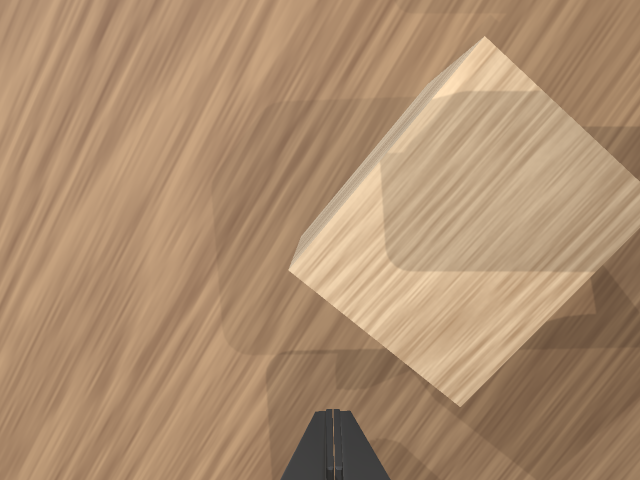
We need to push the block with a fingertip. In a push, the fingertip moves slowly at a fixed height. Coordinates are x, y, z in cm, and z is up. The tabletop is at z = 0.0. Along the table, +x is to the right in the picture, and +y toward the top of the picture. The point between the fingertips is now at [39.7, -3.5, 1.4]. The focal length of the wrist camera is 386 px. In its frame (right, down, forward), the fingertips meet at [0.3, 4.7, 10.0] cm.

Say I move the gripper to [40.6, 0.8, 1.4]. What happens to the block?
It slides, and turns clockwise by about 10° (seen from above).

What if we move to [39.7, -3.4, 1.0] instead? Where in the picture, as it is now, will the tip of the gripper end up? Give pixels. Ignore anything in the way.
[333, 411]

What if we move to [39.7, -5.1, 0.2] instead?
[332, 445]

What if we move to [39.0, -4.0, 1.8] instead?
[307, 453]

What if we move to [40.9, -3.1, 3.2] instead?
[392, 463]
